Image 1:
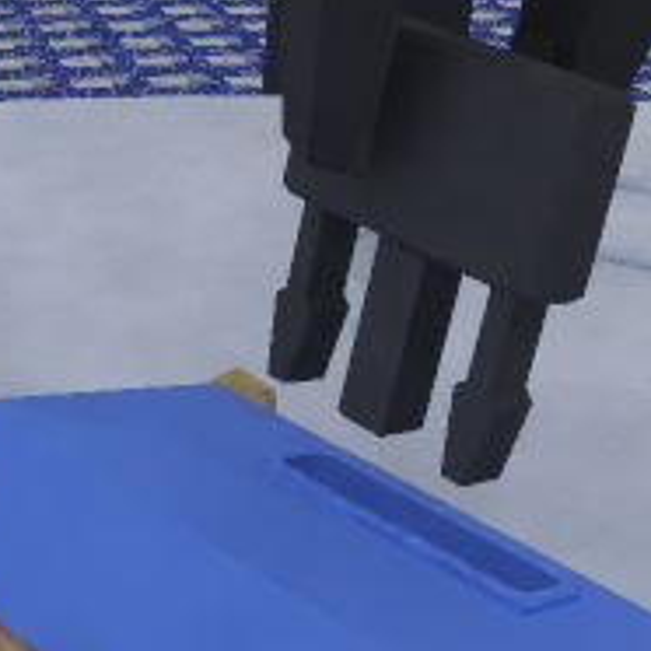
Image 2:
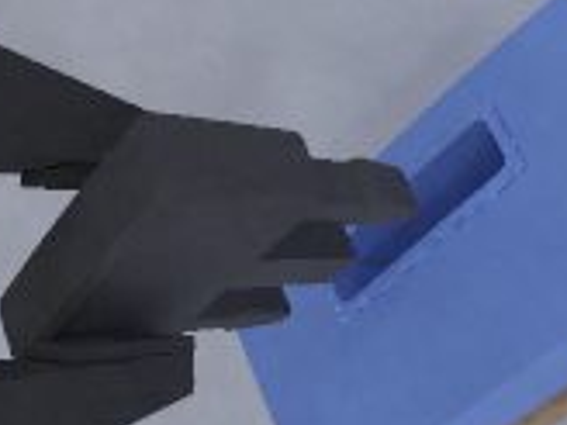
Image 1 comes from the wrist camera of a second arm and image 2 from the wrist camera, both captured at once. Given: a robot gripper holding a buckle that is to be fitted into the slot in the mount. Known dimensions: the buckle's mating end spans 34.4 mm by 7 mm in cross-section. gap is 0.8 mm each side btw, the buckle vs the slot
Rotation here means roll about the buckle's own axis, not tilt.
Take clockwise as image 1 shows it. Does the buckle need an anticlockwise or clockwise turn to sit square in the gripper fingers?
Clockwise

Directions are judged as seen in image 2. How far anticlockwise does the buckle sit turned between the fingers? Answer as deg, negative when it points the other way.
29

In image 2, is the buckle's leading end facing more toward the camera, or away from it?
Away

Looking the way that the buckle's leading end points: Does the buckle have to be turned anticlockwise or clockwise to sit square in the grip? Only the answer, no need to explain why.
Clockwise

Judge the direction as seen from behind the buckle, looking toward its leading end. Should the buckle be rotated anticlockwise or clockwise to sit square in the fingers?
Clockwise
